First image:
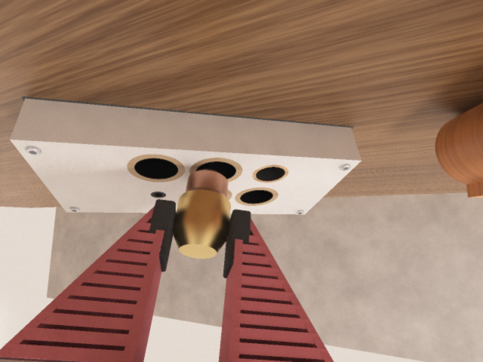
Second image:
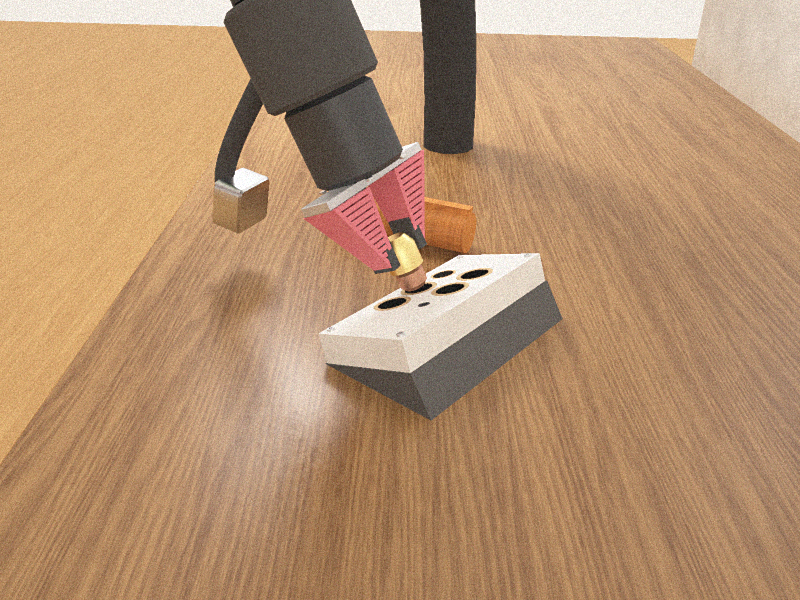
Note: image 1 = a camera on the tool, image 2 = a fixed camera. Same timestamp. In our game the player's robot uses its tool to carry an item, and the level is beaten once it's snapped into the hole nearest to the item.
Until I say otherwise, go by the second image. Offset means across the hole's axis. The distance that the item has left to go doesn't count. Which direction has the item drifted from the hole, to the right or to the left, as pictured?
It has drifted to the left.

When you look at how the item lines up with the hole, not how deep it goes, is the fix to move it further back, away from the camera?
Yes

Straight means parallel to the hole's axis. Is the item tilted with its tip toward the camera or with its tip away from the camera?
It's tilted 2° with its tip away from the camera.

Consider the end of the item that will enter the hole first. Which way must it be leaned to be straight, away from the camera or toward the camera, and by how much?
Toward the camera, 2°

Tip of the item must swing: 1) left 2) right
1

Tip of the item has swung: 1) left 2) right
2
